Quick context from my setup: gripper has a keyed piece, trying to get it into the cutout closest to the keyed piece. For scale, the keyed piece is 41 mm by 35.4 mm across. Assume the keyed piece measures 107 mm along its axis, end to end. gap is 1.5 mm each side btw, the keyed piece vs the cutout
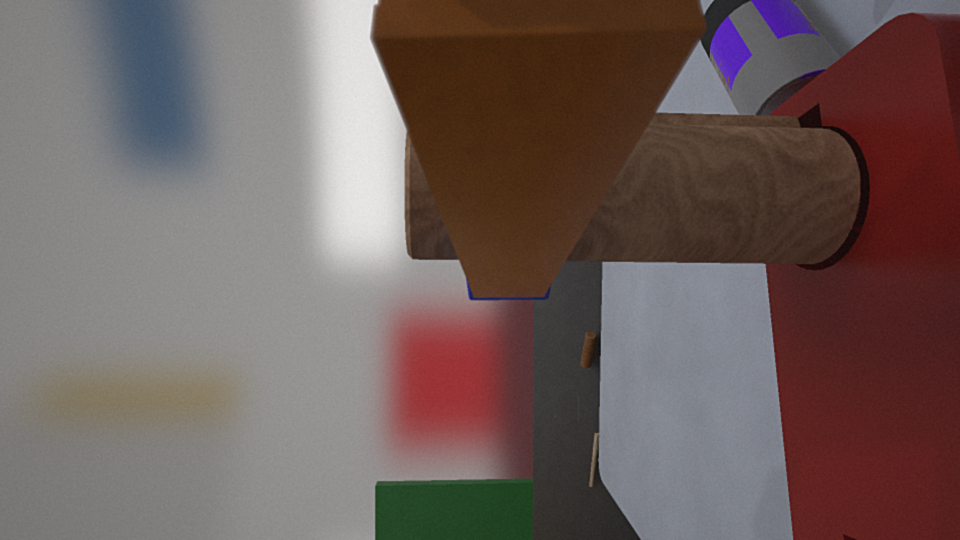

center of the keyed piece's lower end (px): (814, 197)
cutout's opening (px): (814, 199)
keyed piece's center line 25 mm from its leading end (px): (722, 195)
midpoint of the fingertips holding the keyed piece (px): (506, 210)
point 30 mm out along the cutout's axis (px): (706, 197)
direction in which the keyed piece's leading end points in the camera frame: [1.00, 0.01, 0.06]
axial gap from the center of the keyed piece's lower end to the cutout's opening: 1.5 mm
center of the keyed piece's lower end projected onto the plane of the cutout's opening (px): (819, 197)

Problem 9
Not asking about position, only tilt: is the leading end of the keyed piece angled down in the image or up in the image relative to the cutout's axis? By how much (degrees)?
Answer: 0.3° down

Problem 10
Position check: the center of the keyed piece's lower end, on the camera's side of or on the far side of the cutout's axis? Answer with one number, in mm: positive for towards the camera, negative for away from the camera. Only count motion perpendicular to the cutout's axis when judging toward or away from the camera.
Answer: 1.8

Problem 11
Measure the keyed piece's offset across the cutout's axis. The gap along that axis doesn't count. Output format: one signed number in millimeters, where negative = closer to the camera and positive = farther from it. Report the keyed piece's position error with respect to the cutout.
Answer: -1.8

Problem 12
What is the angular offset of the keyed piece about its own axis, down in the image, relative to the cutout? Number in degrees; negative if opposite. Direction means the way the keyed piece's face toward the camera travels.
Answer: -14.8

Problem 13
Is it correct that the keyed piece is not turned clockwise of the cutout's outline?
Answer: Yes
